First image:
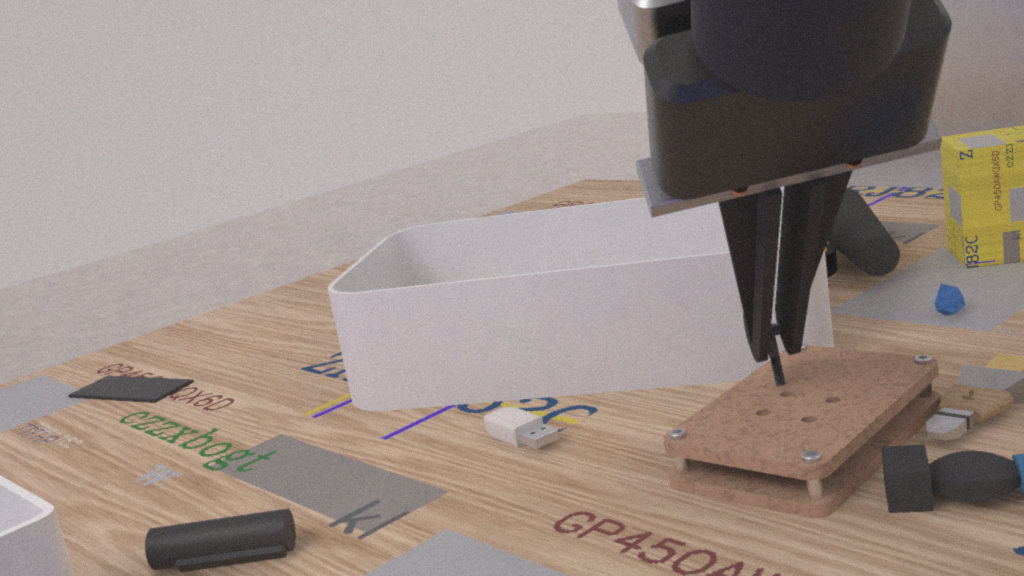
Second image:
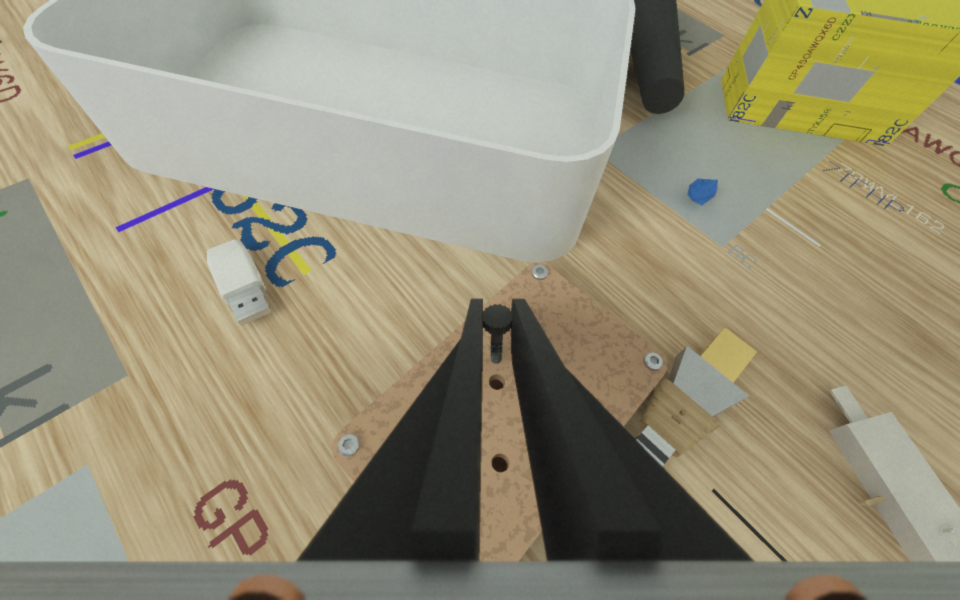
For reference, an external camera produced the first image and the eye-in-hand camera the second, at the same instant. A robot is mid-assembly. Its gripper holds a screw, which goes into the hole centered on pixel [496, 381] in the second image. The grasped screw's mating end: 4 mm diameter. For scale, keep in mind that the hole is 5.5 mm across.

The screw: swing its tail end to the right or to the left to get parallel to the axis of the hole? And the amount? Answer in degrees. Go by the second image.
right, 6°
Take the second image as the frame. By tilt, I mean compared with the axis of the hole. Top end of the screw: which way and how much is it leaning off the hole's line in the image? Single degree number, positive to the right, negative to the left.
-6°
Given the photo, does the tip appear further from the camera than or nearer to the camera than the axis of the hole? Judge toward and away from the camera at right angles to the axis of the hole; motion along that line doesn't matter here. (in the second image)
further
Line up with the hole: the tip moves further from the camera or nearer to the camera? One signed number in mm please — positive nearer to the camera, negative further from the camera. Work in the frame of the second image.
+7
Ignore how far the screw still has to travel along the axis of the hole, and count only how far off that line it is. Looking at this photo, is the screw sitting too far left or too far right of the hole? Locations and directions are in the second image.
It's sitting too far left.
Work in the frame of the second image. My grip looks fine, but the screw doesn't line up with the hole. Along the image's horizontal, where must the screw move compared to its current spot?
To the right of it.
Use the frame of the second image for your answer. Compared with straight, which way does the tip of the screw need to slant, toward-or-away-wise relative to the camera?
Away from the camera
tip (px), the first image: (781, 385)
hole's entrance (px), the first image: (787, 394)
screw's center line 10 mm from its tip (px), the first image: (775, 359)
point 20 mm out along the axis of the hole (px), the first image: (781, 343)
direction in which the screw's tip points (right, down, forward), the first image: [0.23, 0.97, 0.07]
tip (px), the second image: (496, 359)
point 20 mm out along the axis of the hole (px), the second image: (502, 358)
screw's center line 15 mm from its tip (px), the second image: (496, 332)
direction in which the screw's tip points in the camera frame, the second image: [0.00, 0.67, 0.74]
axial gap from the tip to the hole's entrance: 1 mm
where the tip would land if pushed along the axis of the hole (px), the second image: (495, 360)
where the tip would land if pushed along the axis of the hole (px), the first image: (781, 387)
